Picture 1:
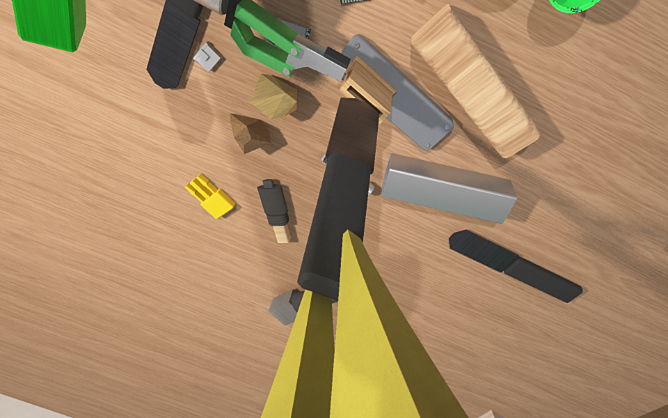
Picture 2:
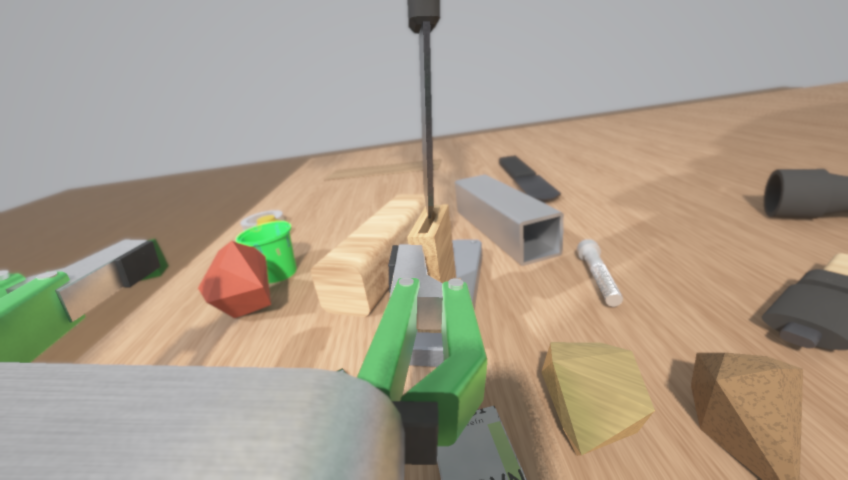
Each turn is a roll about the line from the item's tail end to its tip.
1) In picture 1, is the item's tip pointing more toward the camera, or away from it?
away

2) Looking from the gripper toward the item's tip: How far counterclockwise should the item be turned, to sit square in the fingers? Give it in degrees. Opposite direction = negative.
-18

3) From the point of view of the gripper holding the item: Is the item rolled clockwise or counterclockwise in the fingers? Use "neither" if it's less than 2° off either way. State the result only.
counterclockwise

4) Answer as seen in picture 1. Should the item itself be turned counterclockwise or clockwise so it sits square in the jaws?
clockwise
